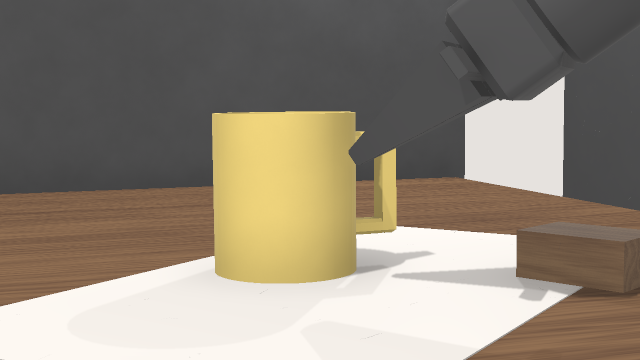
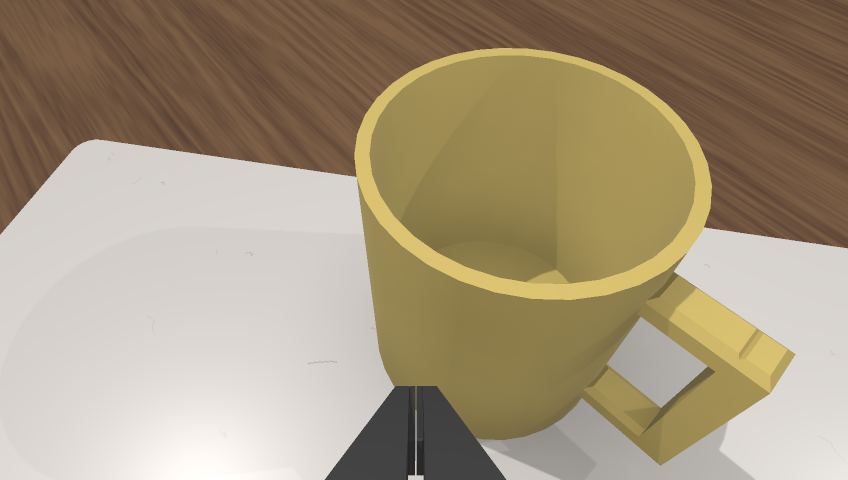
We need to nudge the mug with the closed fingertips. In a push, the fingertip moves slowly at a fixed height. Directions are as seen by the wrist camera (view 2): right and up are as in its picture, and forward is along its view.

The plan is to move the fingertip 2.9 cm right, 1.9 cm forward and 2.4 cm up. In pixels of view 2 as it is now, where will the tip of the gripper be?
(534, 280)

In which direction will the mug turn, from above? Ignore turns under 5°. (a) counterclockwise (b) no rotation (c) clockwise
a
